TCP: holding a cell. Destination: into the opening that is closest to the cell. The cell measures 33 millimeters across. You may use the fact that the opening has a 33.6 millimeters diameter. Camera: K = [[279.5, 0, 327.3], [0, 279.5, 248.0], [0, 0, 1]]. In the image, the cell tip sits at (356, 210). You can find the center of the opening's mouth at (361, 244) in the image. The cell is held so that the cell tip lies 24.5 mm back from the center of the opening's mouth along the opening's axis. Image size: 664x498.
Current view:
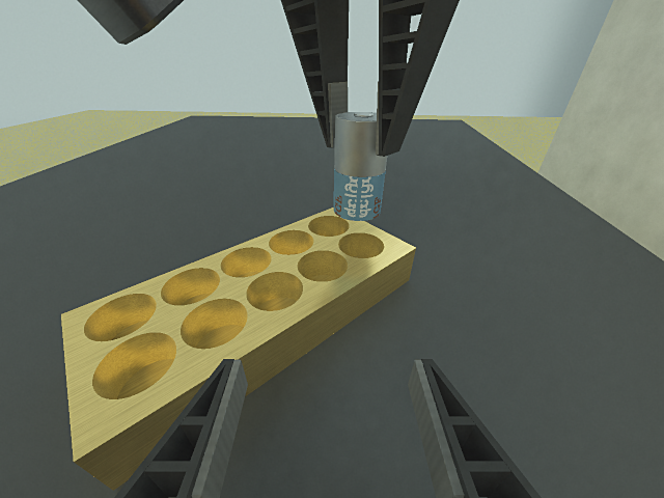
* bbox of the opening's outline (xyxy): [338, 232, 384, 258]
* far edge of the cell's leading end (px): (357, 200)
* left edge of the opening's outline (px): (338, 243)
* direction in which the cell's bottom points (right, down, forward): [-0.01, 0.82, 0.57]
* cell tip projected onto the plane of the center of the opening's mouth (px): (354, 239)
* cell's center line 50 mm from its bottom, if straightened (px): (361, 136)

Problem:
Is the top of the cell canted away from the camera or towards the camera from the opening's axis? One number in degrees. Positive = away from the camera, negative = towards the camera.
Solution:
+1

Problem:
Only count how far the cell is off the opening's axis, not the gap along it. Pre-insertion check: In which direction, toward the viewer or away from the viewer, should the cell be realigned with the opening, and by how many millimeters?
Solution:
Toward the viewer, 6.7 mm

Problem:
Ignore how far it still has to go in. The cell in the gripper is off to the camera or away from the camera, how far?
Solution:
Away from the camera, 6.7 mm.

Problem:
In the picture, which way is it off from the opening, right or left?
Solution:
left

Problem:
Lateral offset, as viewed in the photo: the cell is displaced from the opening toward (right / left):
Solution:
Left
